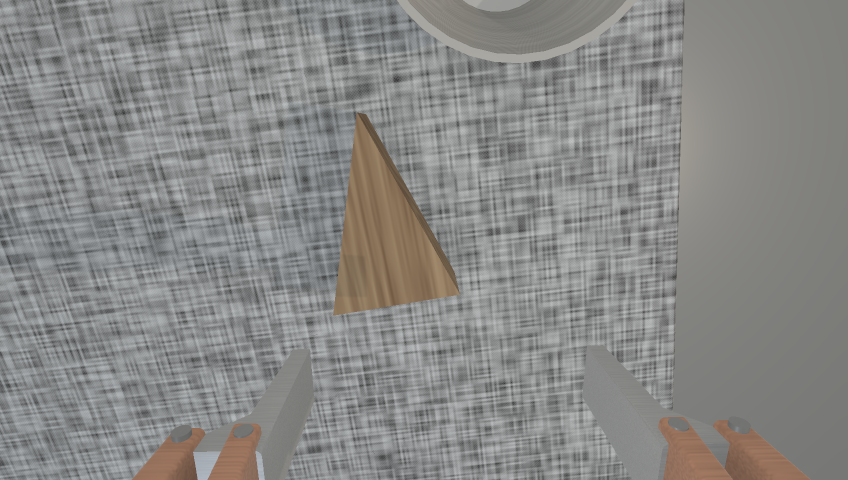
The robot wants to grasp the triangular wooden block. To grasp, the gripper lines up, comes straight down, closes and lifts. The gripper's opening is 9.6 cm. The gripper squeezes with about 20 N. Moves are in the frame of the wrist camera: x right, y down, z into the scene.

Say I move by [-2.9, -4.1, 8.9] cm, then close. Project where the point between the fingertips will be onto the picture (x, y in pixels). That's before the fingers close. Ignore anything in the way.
[387, 251]

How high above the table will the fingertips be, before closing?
2.4 cm

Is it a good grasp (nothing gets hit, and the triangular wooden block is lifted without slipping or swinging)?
Yes.
